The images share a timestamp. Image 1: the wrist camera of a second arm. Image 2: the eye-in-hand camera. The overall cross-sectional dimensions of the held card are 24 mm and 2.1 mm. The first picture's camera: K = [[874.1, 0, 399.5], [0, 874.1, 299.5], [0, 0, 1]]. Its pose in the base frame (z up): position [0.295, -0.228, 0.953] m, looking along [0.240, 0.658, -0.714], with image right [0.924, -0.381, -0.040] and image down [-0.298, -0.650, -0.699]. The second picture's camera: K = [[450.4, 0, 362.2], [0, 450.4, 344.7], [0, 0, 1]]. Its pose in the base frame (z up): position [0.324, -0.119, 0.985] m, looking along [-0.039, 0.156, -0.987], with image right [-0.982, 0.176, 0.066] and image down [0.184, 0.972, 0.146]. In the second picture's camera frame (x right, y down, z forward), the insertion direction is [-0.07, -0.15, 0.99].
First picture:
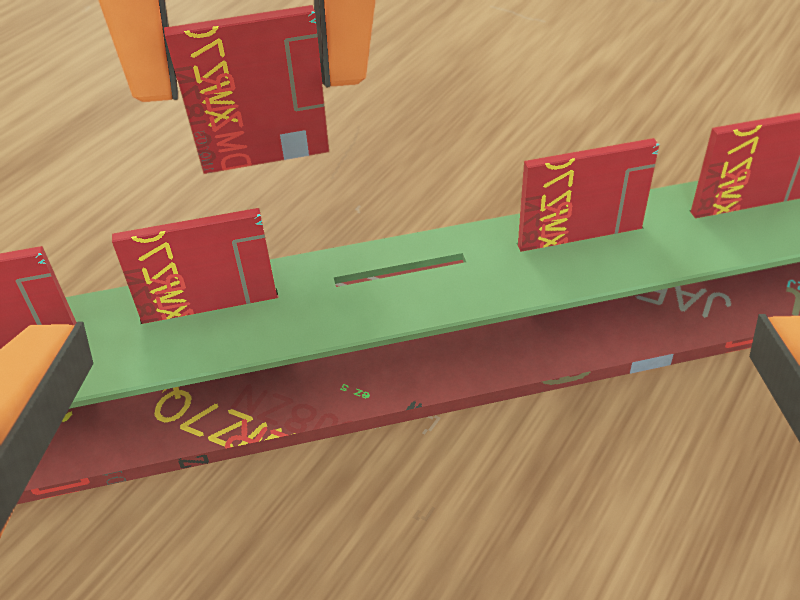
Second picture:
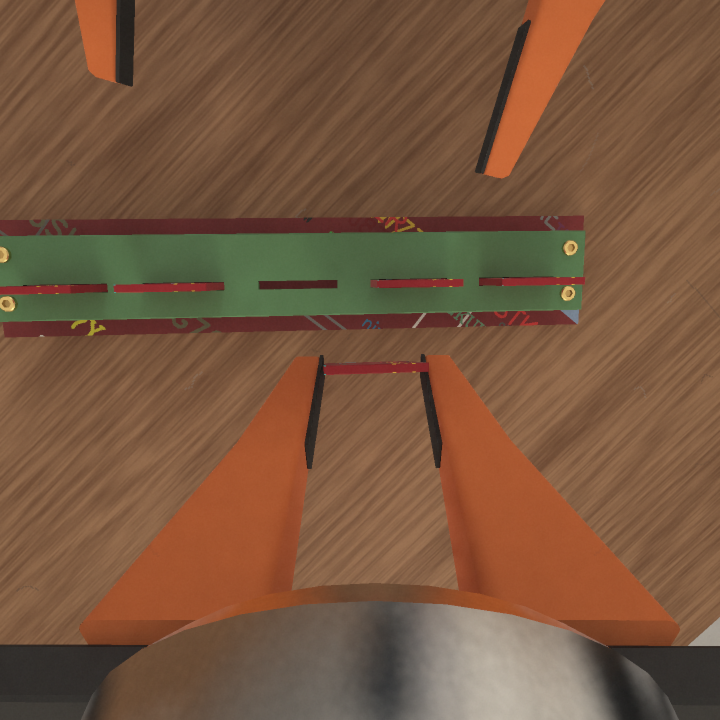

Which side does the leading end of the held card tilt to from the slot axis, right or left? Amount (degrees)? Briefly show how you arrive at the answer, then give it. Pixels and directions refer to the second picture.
Leading end at (365, 365)
30 mm back along its center line: (376, 368)
If it were straight, that would be at (375, 390)
The difference has a component of 0.6 px right
At about 4.31 px/mm, that's 0.6 / 4.31 = 0.1 mm
Its rear end leans asin(0.1 / 30) = 0° that way
Answer: 0°
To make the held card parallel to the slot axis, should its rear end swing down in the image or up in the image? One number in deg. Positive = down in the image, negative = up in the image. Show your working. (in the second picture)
Leading end at (365, 365)
30 mm back along its center line: (376, 368)
If it were straight, that would be at (375, 390)
The difference has a component of 21.4 px up in the image
At about 4.23 px/mm, that's 21.4 / 4.23 = 5.1 mm
Its rear end leans asin(5.1 / 30) = 10° that way, so its leading end points down in the image
Answer: 10
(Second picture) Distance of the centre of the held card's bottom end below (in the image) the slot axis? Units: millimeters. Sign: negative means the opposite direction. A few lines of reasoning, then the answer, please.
Leading end at (365, 365), slot at (298, 284)
Gap along the axis ≈ 11.8 mm
Pushed straight in, it lands at (363, 358)
Its miss has a component of 74.3 px down in the image
Scale that way ≈ 3.14 px/mm
Offset = 74.3 / 3.14 = 23.7 mm
Answer: 23.7
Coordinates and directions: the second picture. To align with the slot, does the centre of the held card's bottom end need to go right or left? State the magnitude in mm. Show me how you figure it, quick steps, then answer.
Leading end at (365, 365), slot at (298, 284)
Gap along the axis ≈ 11.8 mm
Pushed straight in, it lands at (363, 358)
Its miss has a component of 64.4 px right
Scale that way ≈ 3.15 px/mm
Offset = 64.4 / 3.15 = 20.4 mm
Answer: Left, 20.4 mm
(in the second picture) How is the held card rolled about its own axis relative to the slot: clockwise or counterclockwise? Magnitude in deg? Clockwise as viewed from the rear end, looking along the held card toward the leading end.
0°
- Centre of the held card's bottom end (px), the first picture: (266, 159)
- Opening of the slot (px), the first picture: (400, 269)
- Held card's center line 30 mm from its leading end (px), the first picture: (241, 29)
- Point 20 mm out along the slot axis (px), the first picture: (395, 183)
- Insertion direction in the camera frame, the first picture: [0.04, 0.70, 0.71]
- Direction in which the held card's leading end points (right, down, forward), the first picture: [0.01, 0.57, 0.82]
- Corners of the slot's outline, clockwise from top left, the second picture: (258, 281), (337, 279), (337, 288), (258, 289)
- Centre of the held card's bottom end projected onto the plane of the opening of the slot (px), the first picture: (275, 208)
